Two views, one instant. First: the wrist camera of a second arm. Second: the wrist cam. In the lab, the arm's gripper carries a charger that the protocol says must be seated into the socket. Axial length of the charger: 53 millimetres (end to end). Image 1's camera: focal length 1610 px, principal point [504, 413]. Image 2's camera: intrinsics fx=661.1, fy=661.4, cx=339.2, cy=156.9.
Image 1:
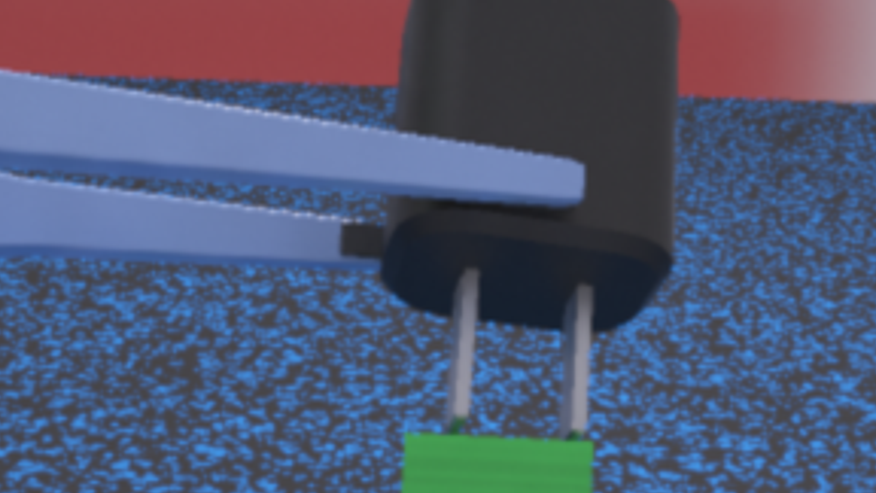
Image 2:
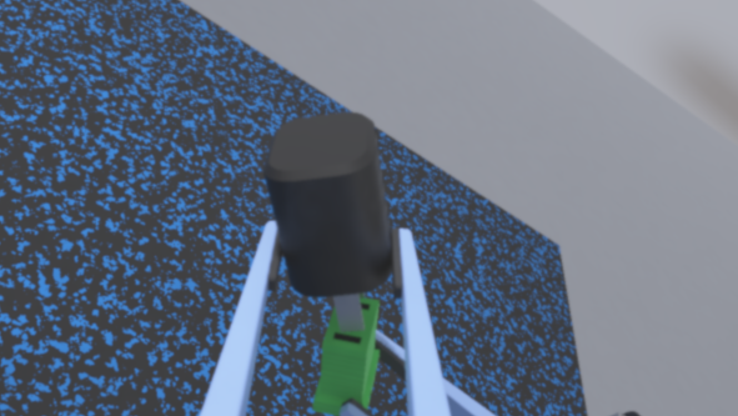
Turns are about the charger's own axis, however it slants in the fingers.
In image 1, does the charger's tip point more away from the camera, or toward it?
toward
